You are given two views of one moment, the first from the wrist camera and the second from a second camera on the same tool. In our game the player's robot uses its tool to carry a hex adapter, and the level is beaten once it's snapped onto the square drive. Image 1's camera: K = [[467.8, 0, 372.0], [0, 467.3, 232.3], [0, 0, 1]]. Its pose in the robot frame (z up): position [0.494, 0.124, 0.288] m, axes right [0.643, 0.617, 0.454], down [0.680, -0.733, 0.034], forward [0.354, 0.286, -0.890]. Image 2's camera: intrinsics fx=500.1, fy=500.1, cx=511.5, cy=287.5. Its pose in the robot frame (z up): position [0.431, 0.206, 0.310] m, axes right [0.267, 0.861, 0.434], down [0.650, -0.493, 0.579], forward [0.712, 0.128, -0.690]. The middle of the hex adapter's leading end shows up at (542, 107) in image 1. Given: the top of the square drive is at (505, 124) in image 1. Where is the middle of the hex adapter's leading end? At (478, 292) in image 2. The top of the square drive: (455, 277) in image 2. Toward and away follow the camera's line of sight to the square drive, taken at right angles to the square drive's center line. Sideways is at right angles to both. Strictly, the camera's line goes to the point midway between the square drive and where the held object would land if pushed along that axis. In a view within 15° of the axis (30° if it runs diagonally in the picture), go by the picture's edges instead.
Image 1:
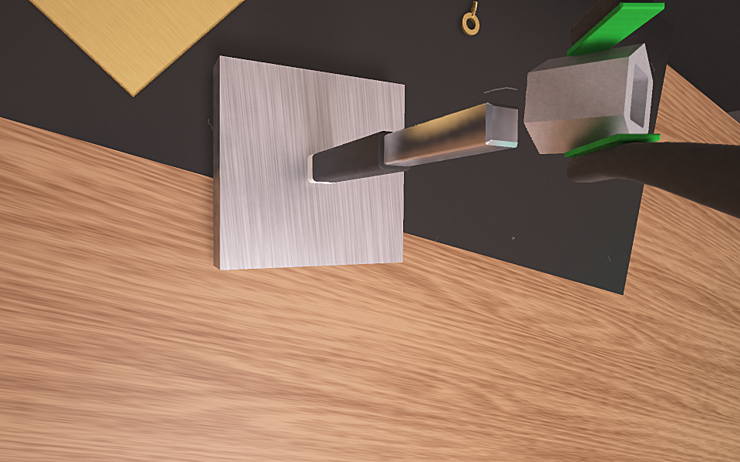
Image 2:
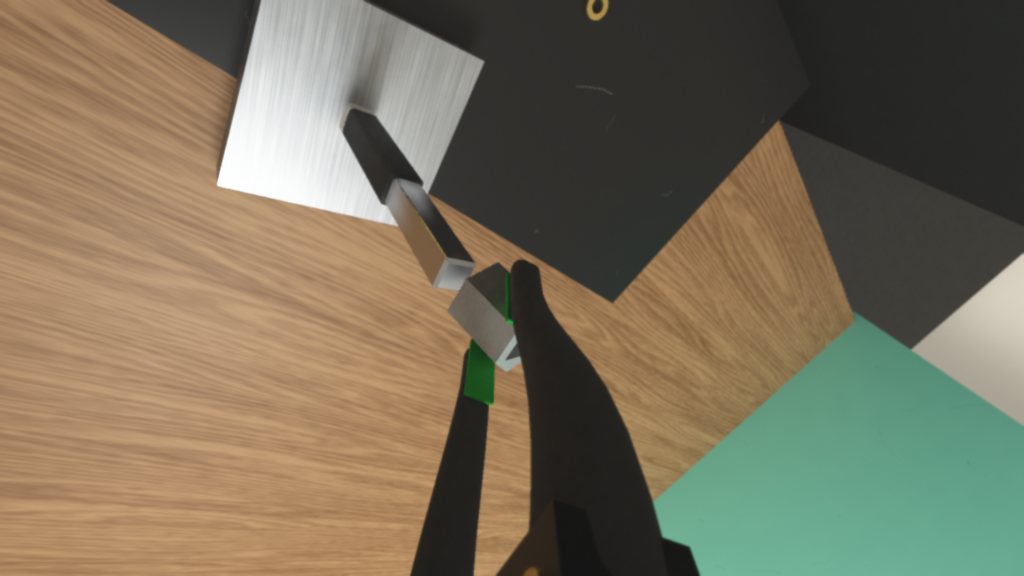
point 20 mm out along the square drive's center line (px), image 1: (559, 111)
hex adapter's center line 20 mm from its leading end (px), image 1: (621, 99)
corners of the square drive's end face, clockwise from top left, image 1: (491, 104), (518, 108), (518, 143), (491, 140)
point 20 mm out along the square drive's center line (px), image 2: (478, 313)
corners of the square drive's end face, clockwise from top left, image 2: (448, 262), (474, 267), (462, 291), (436, 287)
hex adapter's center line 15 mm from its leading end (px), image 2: (508, 322)
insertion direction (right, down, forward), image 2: [-0.43, -0.58, 0.69]
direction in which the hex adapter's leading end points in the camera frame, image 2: [-0.65, -0.63, 0.42]
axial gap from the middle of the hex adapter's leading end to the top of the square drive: 12.4 mm
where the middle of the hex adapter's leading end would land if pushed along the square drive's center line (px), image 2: (464, 271)
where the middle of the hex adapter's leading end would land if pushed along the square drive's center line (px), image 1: (511, 115)
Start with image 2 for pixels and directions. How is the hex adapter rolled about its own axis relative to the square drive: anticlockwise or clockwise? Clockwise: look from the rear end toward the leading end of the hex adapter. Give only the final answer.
clockwise
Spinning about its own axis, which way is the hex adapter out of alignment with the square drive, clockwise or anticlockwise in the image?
It's out clockwise.
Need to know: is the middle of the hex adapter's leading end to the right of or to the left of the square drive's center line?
right
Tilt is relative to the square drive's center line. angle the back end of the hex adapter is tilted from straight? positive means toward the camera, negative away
-17.7°
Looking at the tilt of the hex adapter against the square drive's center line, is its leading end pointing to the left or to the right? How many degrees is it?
left, 10.1°
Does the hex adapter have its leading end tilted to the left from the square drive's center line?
yes
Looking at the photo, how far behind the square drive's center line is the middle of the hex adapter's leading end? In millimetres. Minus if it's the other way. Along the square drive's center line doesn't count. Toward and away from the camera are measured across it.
-0.1
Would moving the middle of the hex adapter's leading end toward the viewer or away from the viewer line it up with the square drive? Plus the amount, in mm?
away, 0.1 mm
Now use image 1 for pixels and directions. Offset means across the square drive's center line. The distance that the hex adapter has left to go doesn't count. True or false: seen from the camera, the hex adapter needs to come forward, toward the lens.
True
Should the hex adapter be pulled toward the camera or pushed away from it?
pulled
